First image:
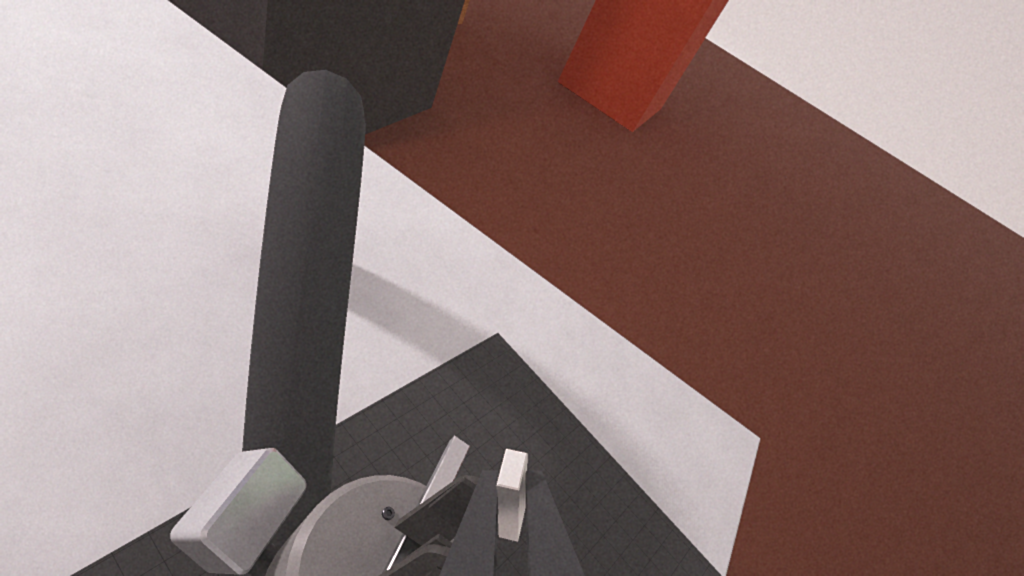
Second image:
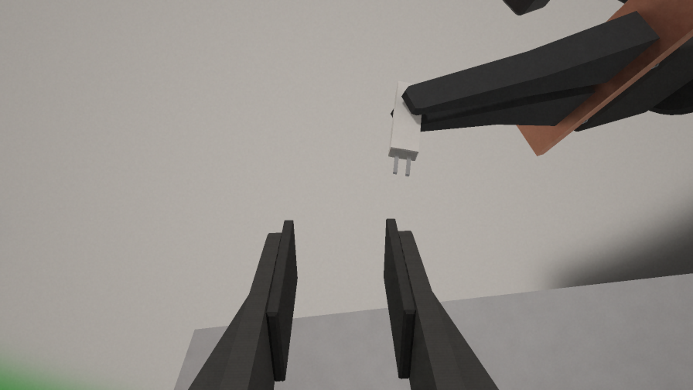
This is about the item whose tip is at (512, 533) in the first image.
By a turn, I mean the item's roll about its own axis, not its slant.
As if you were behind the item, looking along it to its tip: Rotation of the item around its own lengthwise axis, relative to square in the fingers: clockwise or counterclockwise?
Clockwise

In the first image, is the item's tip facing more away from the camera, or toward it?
Away

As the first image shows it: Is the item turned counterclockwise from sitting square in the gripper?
No
